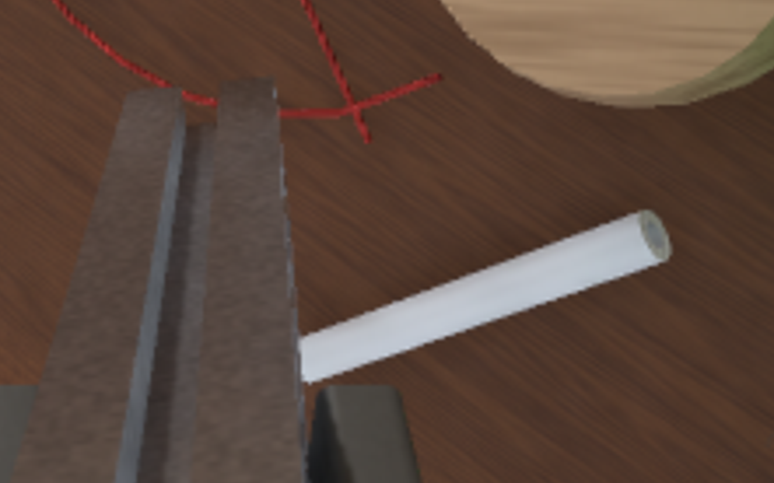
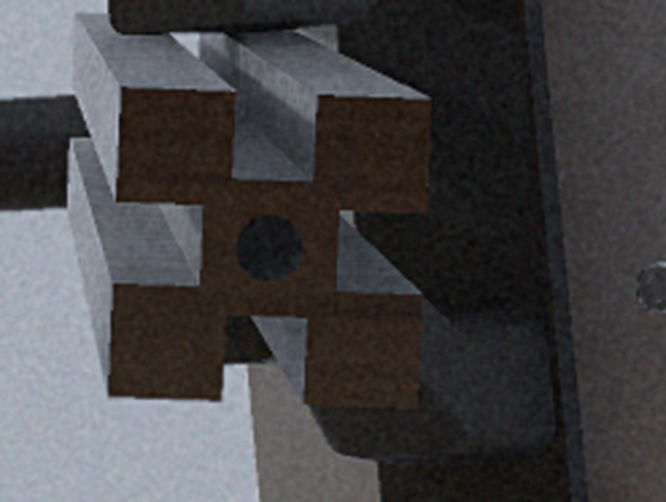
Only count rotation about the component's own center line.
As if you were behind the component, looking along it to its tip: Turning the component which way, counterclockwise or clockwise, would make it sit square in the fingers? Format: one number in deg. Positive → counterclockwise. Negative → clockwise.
-7.6
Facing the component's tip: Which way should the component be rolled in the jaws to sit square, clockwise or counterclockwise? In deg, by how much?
7.6° counterclockwise
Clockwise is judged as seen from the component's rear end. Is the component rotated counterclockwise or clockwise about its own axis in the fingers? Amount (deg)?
7.6° counterclockwise
